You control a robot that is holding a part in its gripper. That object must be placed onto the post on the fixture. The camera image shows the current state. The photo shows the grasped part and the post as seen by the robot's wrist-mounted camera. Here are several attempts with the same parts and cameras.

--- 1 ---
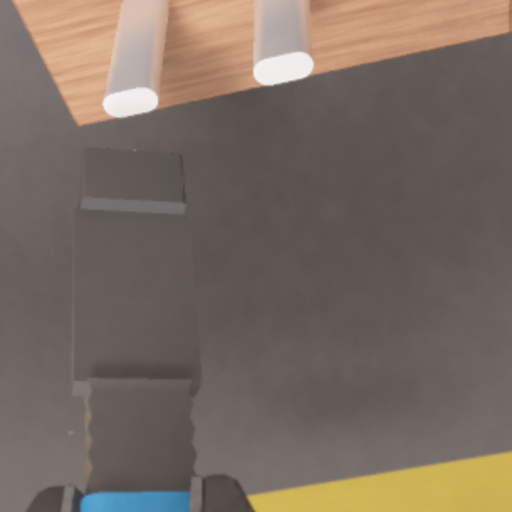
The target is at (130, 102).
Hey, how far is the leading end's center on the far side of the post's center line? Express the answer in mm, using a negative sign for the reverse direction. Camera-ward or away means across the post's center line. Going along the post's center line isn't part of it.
3
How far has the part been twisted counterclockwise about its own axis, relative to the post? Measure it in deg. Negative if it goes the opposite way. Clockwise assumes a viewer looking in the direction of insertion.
-27.7
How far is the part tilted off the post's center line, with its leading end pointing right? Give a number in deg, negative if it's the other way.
-8.3
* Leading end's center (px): (128, 172)
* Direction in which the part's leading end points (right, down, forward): [-0.05, -0.89, 0.46]

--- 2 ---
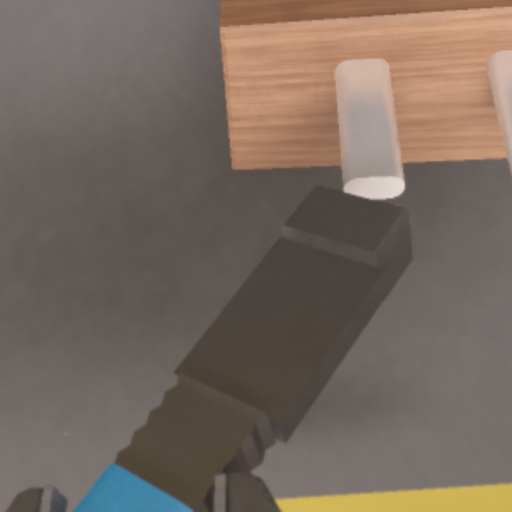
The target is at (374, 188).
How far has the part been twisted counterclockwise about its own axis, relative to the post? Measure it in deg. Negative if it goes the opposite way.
10.9
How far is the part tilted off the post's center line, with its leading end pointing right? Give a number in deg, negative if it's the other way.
32.1
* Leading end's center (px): (363, 222)
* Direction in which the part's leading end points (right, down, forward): [0.58, -0.71, 0.38]

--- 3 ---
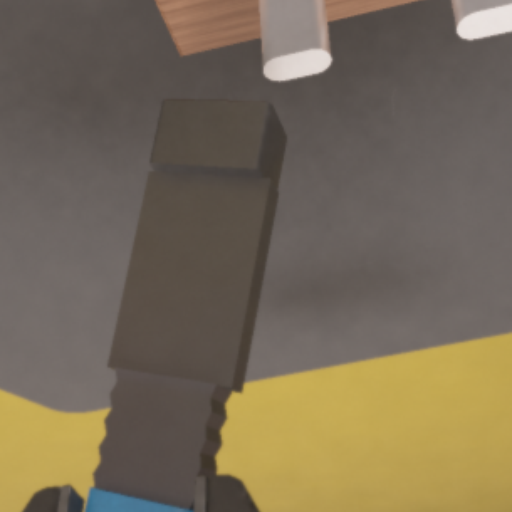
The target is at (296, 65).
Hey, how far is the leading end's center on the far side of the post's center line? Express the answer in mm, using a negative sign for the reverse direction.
3
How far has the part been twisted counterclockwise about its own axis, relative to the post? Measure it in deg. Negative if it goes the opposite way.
0.0
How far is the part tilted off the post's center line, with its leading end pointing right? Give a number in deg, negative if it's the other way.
13.3
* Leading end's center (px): (226, 118)
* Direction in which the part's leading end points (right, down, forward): [0.20, -0.97, 0.17]

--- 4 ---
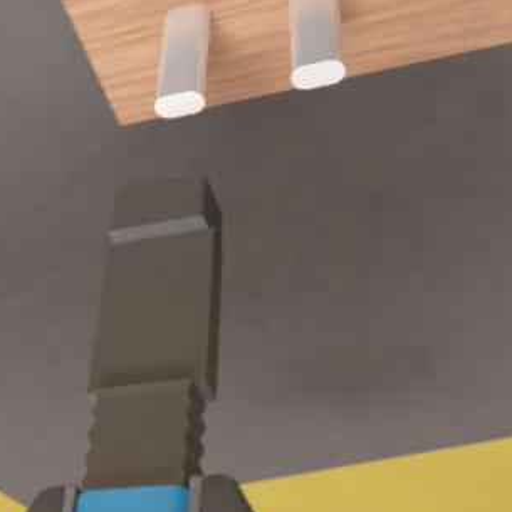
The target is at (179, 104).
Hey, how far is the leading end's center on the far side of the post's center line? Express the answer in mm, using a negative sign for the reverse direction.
0
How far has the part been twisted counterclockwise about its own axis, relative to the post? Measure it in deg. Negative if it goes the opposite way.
0.0
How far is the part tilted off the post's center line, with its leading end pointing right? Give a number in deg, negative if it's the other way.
0.0
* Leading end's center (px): (169, 203)
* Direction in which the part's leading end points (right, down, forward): [0.07, -0.81, 0.58]
